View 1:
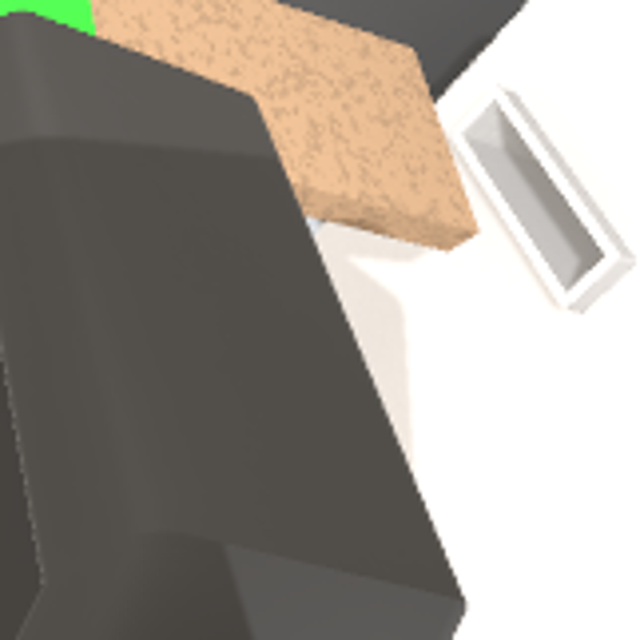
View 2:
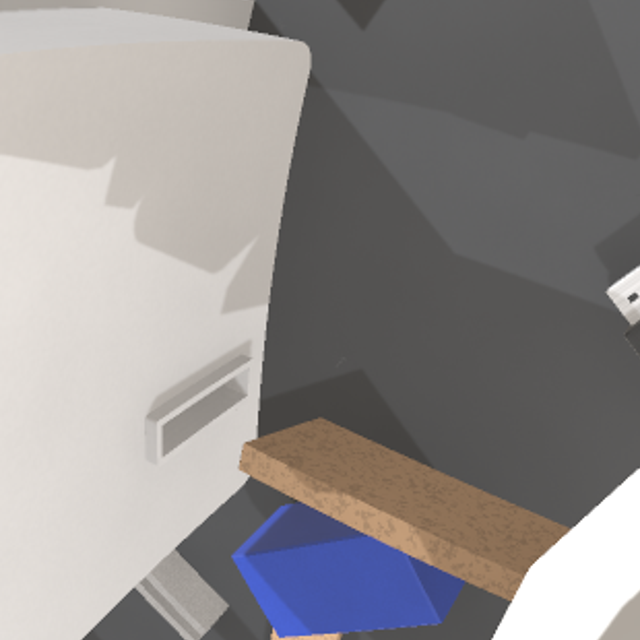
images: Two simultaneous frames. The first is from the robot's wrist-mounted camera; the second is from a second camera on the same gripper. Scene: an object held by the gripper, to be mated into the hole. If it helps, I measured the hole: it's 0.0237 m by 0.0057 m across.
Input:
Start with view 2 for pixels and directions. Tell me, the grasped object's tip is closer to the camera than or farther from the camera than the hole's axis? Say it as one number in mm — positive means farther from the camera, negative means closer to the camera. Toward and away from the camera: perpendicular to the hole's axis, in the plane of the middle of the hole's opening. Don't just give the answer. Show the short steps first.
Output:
View 2: tip at (281, 441), hole at (207, 409)
View 1: tip at (431, 147), hole at (528, 191)
Let g be the gap along the axis, d the offset away from view 2's camera, and s the offset downward in view 2
s ≈ -0.1 mm
In view 2 it looks 12.9 mm out along the axis: 0.86 g + 0.51 d = 12.9
In view 1 it looks -1.0 mm across the axis (down is positive): -0.93 d - 0.37 s = -1.0
Solving: g = 14.3 mm, d = 1.1 mm
Final answer: 1.1
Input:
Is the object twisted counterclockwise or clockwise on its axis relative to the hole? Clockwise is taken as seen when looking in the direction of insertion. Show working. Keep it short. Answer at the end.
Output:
Across its tip, its midline runs from (278, 453) to (284, 428)
Matched to the hole, that would run from (280, 452) to (282, 429)
So it's rolled about 15° clockwise
Final answer: clockwise
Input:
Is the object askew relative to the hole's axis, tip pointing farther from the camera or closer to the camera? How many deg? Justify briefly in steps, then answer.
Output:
If it were straight, the object would be seen about 65° from end-on
It's seen about 62° from end-on
Its back end leans 65 - 62 = 3° closer to the camera, so its tip points farther from the camera
Final answer: farther, 3°
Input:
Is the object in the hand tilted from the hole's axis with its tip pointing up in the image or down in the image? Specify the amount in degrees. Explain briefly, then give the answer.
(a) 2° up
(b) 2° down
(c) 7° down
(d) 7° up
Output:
Tip at (281, 441)
30 mm back along its center line: (446, 519)
If it were straight, that would be at (451, 512)
The difference has a component of 8.4 px down in the image
At about 6.78 px/mm, that's 8.4 / 6.78 = 1.2 mm
Its back end leans asin(1.2 / 30) = 2° that way, so its tip points up in the image
Final answer: a
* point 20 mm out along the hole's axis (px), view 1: (391, 143)
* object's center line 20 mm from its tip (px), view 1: (289, 104)
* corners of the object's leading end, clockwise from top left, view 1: (385, 69), (414, 48), (481, 233), (448, 252)
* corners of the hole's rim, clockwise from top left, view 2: (161, 425), (249, 366), (247, 395), (162, 457)
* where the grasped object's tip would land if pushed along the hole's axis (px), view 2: (211, 410)
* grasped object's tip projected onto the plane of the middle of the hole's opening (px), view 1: (528, 181)
